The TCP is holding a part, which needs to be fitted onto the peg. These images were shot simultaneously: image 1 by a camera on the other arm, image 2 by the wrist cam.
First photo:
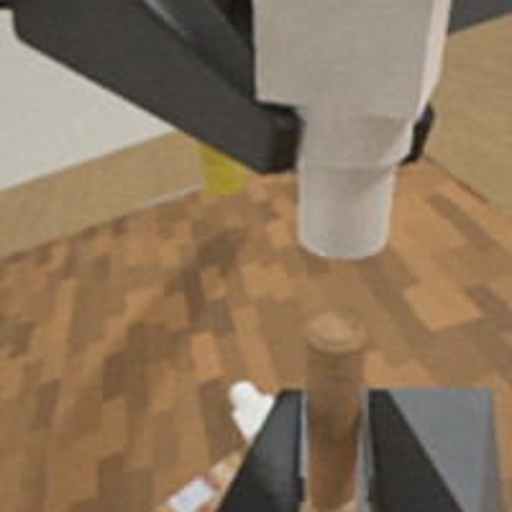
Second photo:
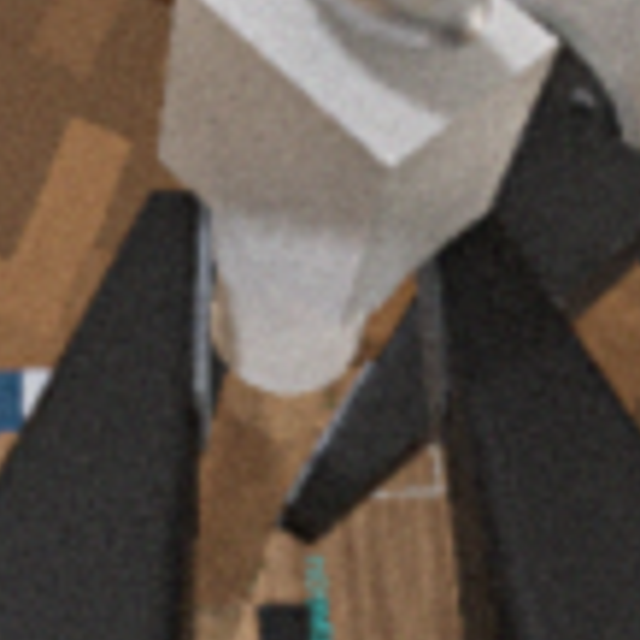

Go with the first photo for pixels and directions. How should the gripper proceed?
Tilt the part's back end 2° toward the camera, pivoting on its leading end. Shift the part 0.7 mm left and 4.8 mm toward the camera. Then slide it straight on.
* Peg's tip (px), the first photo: (336, 324)
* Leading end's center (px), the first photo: (342, 236)
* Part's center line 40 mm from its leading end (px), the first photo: (356, 32)
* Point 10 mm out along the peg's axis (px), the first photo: (337, 290)
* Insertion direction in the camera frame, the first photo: [0.01, 0.73, 0.69]
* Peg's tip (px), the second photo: (279, 382)
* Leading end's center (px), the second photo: (284, 326)
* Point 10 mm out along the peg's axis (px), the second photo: (292, 346)
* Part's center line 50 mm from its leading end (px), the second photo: (353, 70)
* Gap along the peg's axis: 20.7 mm
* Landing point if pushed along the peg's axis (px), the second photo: (257, 404)
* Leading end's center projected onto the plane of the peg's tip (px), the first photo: (339, 311)
